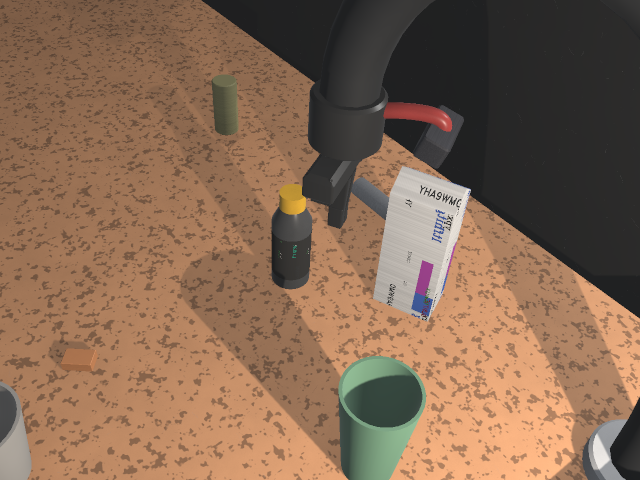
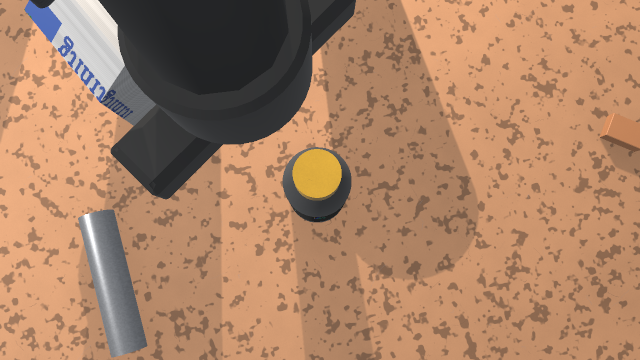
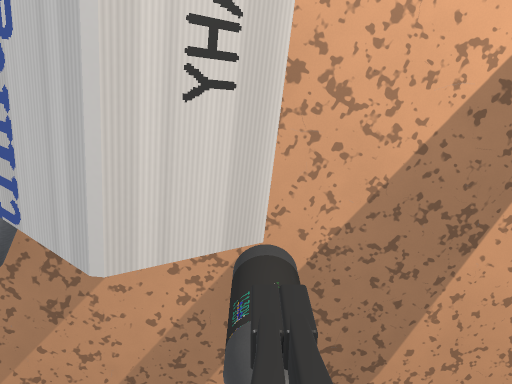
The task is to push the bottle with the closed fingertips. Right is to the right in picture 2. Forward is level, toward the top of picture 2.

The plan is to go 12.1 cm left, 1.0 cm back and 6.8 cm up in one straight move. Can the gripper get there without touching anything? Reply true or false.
false
